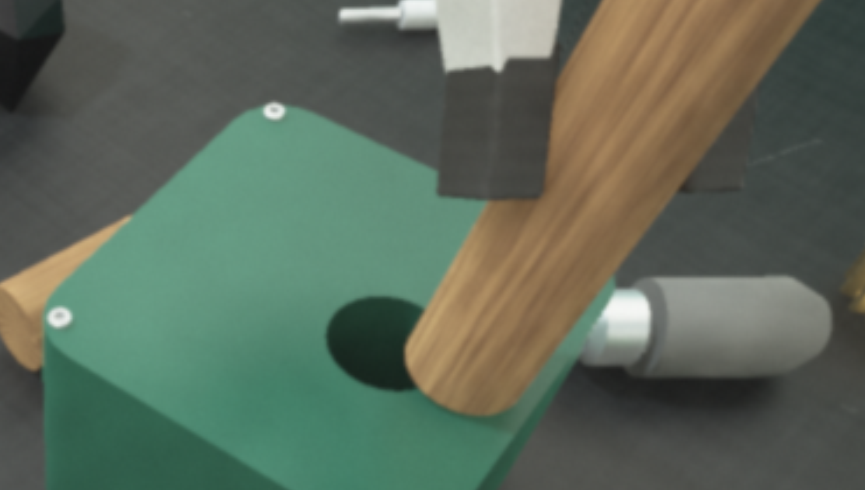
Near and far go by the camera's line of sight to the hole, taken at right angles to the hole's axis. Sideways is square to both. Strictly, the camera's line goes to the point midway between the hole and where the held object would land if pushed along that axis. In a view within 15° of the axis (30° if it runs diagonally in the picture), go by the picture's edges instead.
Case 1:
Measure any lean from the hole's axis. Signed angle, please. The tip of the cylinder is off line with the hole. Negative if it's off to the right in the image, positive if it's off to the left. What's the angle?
6°

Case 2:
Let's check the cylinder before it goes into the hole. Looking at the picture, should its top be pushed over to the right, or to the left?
Left

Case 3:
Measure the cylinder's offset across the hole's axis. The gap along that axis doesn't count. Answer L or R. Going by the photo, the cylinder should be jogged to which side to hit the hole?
L

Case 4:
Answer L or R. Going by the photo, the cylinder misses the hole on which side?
R
